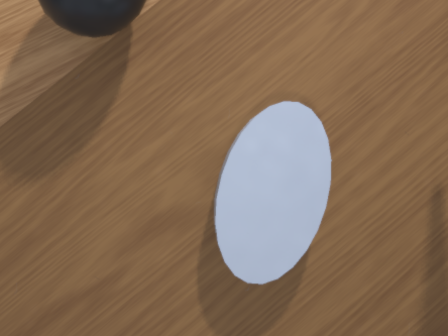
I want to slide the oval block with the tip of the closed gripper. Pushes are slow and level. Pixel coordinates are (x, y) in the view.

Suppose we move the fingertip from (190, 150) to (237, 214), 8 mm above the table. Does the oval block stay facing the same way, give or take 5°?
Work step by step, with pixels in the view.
In the view, it goes mostly down.
The center of mass is at (270, 189).
The push's line passes left of the center of mass.
Pushing down, left of the center of mass, turns it counterclockwise.
Answer: No
